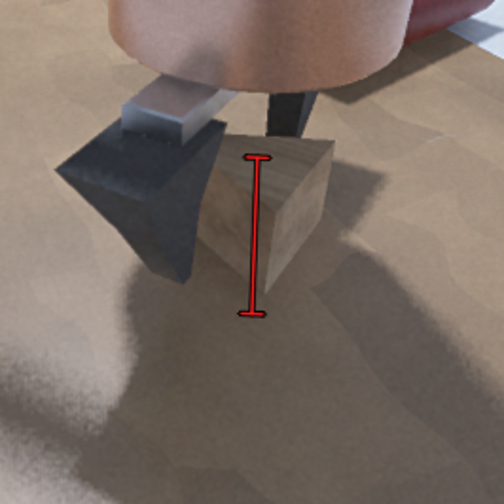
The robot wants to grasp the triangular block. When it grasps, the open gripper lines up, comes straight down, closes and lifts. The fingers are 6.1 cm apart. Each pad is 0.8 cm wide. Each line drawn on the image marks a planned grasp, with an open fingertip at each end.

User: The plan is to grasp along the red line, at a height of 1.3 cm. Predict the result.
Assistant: It's held firmly, and lifts cleanly.
